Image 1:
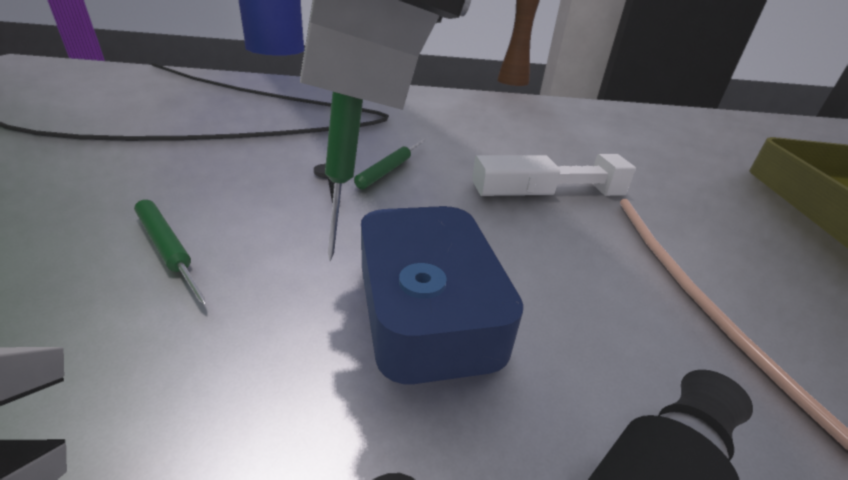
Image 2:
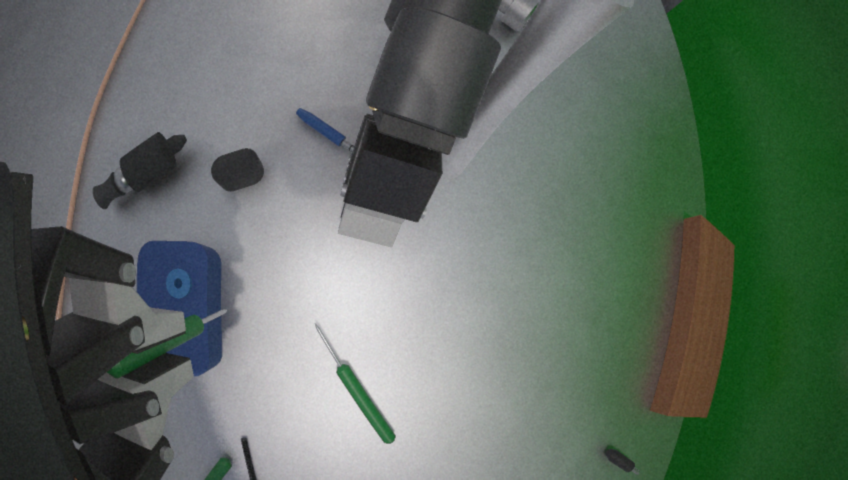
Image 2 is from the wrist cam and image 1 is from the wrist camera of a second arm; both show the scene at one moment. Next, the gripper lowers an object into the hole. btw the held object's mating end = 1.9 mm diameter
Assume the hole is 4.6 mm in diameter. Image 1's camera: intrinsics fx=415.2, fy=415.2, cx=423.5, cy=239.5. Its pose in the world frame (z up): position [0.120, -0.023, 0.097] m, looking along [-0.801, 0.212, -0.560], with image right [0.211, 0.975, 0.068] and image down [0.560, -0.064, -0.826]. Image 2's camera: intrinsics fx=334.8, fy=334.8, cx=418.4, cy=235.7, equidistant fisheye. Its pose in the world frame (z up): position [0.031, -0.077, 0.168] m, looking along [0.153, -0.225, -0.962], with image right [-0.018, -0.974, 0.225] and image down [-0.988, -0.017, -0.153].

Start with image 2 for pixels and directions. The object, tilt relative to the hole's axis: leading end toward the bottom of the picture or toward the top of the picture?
up

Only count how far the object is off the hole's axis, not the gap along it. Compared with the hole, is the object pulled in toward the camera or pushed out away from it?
Pulled in

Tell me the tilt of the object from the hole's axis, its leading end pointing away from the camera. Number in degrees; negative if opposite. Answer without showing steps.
-10

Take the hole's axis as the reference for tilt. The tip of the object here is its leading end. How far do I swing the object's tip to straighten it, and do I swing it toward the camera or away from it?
10°, away from the camera

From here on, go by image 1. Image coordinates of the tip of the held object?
[329, 261]

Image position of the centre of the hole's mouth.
[422, 277]

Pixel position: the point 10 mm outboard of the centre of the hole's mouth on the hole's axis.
[425, 249]

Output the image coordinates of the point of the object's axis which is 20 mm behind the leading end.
[336, 197]

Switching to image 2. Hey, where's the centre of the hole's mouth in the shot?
[177, 283]

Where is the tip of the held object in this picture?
[227, 309]

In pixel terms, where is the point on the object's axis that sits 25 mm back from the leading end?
[197, 323]

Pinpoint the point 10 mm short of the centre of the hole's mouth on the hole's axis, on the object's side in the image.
[167, 282]

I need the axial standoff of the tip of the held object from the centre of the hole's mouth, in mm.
0

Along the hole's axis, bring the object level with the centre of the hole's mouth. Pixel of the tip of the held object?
[227, 309]

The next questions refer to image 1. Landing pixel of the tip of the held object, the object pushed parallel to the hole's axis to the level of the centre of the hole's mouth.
[330, 262]

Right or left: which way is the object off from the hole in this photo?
It's off to the left.

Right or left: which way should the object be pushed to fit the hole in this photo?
It should be pushed to the right.
